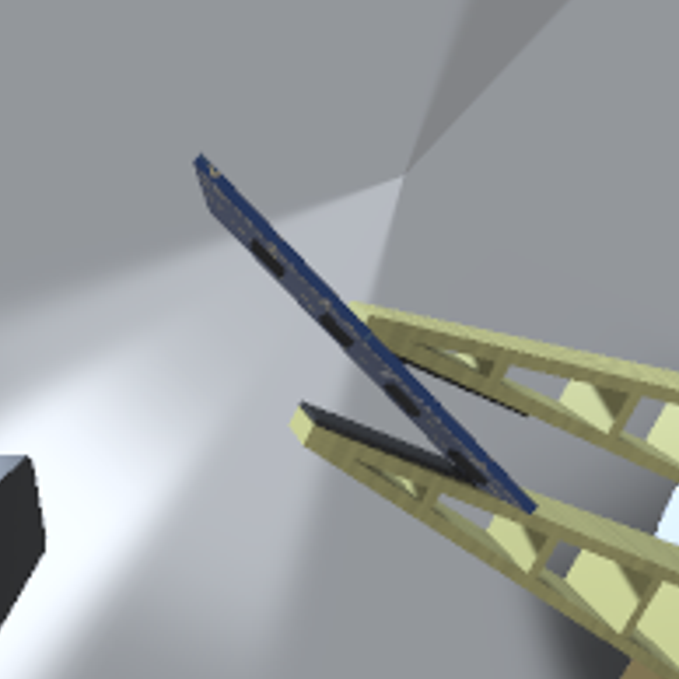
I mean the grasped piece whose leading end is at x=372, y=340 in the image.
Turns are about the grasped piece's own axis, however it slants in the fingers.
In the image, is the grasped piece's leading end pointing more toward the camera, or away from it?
toward
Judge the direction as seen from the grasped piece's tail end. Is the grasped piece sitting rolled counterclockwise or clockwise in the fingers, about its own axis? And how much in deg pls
20° counterclockwise
